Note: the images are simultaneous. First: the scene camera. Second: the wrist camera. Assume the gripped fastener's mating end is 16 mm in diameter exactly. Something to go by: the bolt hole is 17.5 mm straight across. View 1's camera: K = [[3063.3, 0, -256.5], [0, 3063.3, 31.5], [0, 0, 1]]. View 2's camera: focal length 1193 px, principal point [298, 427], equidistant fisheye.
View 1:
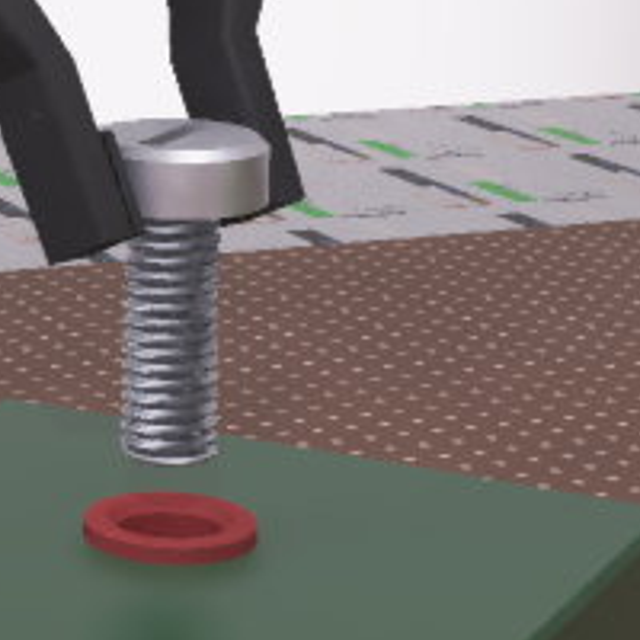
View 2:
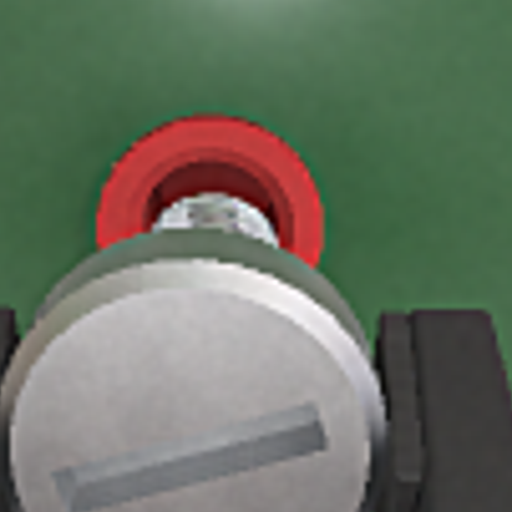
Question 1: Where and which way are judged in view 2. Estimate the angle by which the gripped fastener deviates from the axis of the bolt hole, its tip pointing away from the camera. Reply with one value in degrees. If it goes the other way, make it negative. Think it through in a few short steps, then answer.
If it were straight, the gripped fastener would be seen about 17° from end-on
It's seen about 17° from end-on
Its rear end leans 17 - 17 = 0°
=> 0
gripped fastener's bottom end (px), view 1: [168, 453]
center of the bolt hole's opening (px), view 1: [170, 517]
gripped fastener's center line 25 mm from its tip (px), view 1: [171, 306]
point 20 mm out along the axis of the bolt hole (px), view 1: [173, 401]
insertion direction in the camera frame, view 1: [0.00, 0.99, 0.16]
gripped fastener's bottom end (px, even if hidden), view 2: [213, 257]
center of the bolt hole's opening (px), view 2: [209, 230]
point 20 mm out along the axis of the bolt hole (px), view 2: [201, 278]
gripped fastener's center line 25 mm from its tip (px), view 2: [204, 329]
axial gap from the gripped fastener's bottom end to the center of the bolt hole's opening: 11.3 mm
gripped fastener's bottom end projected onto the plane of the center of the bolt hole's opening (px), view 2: [216, 231]
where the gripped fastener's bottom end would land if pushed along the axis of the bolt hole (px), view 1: [166, 518]
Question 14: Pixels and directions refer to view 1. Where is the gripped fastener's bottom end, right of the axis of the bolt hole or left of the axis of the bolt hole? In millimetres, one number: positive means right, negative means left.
-0.7
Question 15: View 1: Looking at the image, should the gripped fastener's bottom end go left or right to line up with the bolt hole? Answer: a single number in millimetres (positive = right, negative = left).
0.7
